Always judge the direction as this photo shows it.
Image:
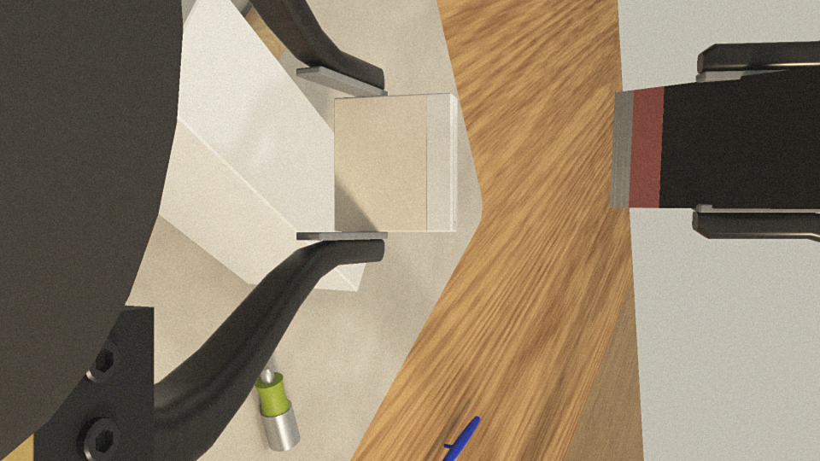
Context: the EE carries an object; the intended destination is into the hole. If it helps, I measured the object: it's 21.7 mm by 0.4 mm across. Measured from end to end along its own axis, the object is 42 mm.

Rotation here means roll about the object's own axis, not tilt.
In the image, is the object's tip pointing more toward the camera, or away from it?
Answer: away
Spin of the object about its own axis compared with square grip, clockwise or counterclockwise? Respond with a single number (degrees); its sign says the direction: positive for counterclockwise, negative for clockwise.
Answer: -7
